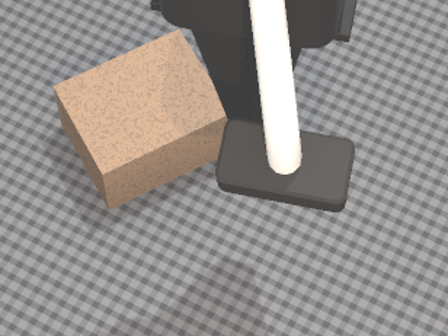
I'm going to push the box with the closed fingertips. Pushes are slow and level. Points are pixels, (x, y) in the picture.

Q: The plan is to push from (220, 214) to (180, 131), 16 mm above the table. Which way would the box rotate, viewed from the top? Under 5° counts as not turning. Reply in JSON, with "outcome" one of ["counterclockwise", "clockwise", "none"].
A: {"outcome": "counterclockwise"}
